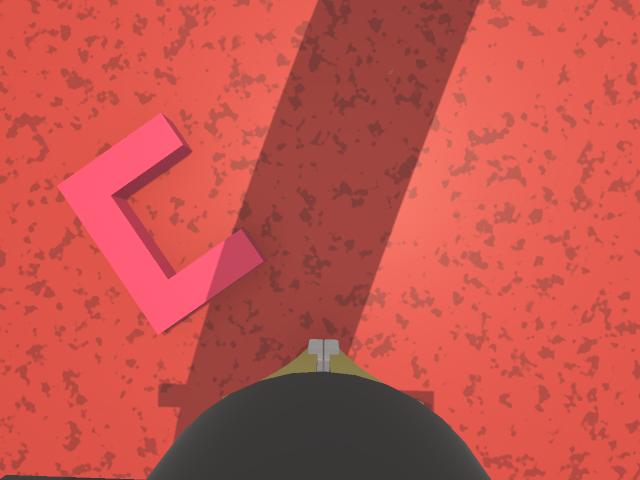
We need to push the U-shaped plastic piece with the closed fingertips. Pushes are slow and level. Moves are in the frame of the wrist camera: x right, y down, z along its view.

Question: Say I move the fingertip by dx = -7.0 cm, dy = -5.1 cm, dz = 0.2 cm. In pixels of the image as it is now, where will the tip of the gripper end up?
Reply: (182, 251)

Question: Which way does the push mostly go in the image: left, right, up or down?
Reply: left

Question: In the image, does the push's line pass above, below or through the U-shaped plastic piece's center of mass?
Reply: Through it

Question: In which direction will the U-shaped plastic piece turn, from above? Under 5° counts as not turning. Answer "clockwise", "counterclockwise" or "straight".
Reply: straight

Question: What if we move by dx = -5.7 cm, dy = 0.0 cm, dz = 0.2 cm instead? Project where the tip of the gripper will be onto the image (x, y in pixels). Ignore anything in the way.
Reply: (208, 355)
